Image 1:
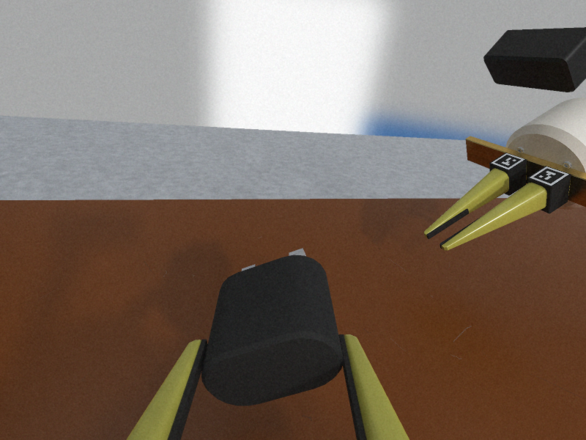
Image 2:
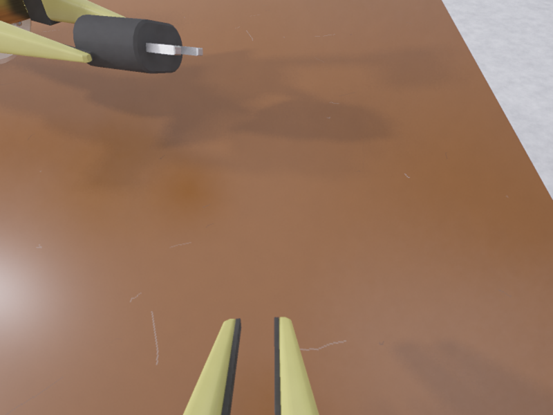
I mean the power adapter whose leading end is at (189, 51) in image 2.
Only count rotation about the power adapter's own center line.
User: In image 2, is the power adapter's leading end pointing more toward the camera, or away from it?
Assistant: toward

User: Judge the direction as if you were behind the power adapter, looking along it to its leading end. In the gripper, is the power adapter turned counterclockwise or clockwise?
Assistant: counterclockwise

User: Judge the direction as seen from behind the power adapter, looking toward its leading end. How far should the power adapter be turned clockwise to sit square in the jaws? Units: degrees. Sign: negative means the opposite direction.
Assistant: +18.9
